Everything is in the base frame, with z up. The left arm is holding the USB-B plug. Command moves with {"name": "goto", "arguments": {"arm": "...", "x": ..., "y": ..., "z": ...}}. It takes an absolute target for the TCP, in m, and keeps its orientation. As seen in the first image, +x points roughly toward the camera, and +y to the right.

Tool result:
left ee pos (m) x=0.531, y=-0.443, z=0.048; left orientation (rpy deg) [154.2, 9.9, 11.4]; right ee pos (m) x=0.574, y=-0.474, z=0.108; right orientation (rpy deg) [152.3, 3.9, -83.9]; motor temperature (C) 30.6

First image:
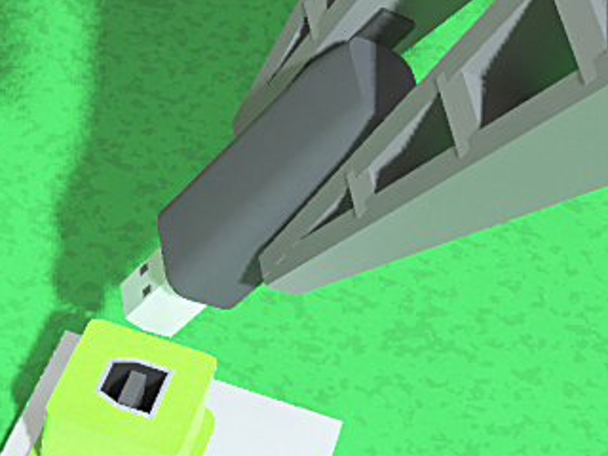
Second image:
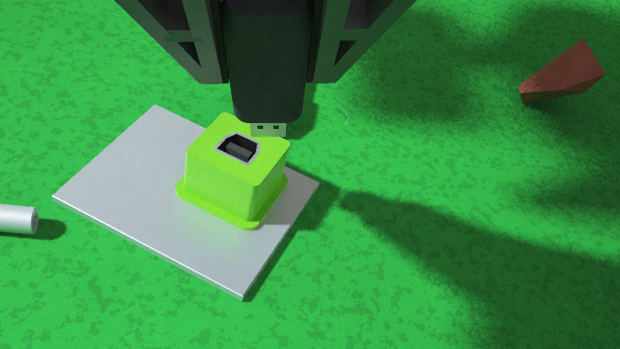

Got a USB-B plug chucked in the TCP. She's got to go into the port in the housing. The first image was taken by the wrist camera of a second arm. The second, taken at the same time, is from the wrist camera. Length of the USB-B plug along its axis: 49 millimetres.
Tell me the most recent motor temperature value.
30.6 C
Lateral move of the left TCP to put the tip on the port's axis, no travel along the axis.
{"name": "goto", "arguments": {"arm": "left", "x": 0.537, "y": -0.443, "z": 0.048}}
